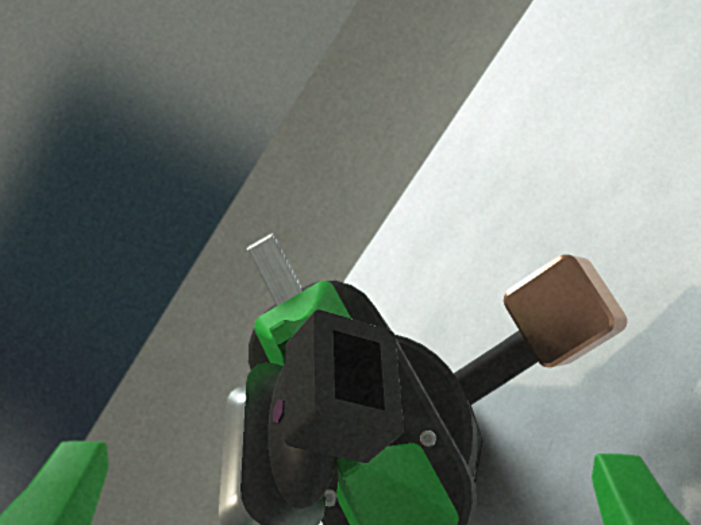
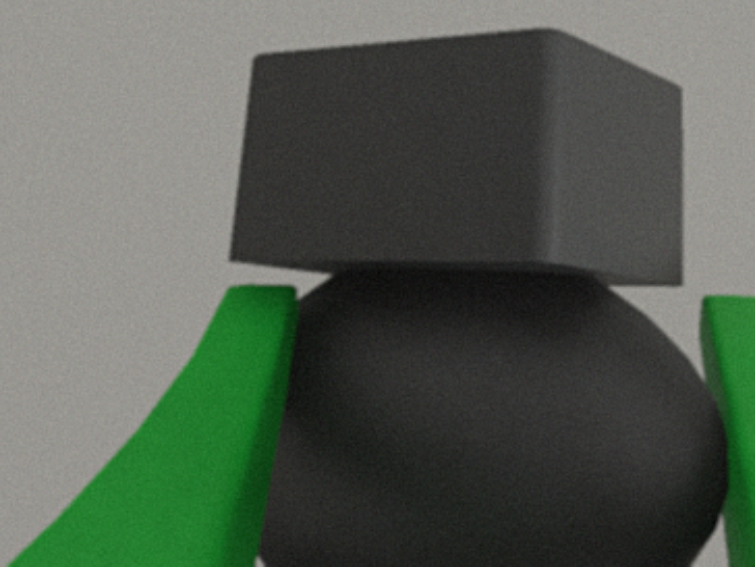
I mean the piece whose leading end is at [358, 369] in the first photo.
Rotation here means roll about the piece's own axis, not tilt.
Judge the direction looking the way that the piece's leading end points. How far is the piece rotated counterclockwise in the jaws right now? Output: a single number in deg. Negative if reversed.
30.9
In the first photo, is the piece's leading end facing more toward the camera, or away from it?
Toward
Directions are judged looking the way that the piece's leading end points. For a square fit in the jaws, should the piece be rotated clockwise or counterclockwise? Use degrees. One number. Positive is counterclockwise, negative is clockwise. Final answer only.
-30.9
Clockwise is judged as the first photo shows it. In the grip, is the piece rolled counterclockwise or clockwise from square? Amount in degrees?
30.9° clockwise
